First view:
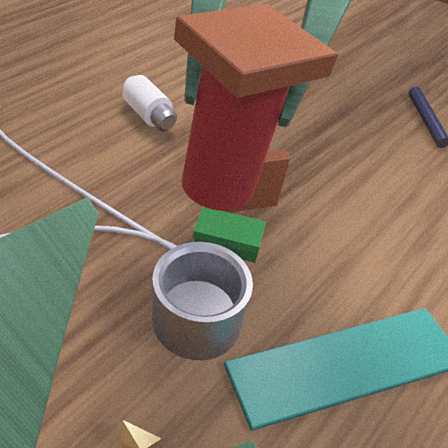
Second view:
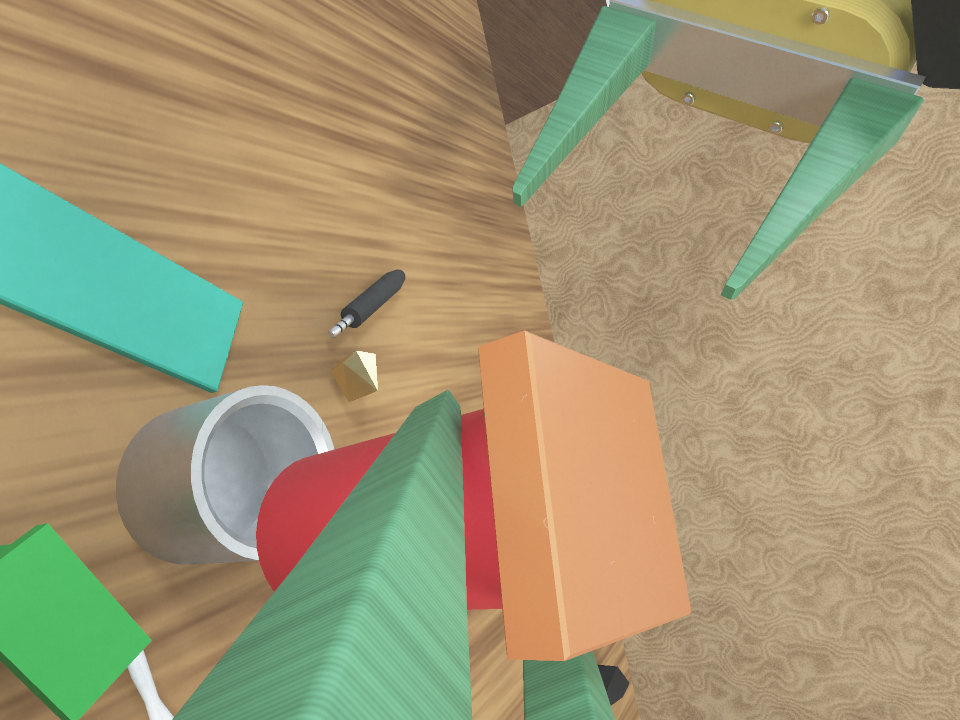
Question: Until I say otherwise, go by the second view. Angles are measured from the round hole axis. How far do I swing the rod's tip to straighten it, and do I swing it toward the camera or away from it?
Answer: 3.9°, toward the camera
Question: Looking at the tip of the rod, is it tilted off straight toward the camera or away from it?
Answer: Away
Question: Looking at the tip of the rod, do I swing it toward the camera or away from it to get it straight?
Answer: Toward
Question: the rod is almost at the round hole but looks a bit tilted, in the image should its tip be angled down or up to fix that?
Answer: its tip should be angled up.
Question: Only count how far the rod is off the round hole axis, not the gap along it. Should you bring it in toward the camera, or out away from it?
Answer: Out away from it
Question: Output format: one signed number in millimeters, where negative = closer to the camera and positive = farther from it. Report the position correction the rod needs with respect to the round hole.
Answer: 17
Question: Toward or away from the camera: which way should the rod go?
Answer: Away from the camera
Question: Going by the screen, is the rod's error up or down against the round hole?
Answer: The error is down on the screen.
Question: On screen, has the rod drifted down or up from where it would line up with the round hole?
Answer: Down
